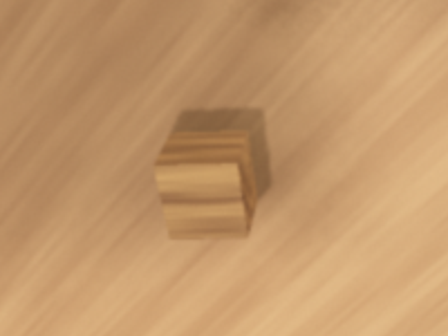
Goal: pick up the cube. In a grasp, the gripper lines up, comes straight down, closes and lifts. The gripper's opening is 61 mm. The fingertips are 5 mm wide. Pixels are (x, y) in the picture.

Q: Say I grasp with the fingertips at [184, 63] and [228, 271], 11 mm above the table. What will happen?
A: It's held firmly, and lifts cleanly.
